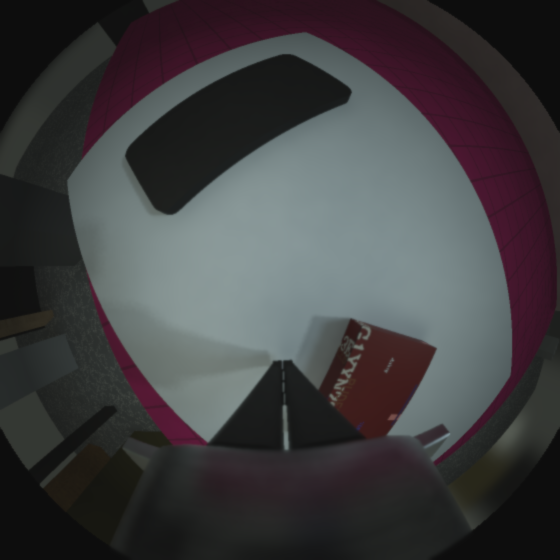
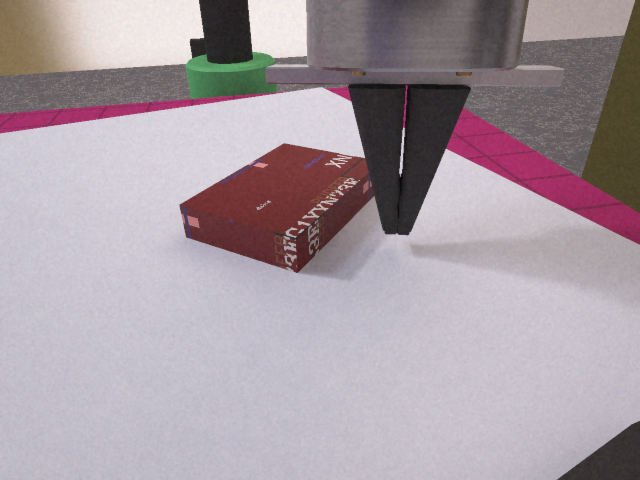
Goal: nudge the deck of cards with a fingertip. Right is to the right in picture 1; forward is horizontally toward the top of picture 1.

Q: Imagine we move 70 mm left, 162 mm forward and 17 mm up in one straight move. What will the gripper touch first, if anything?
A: Nothing
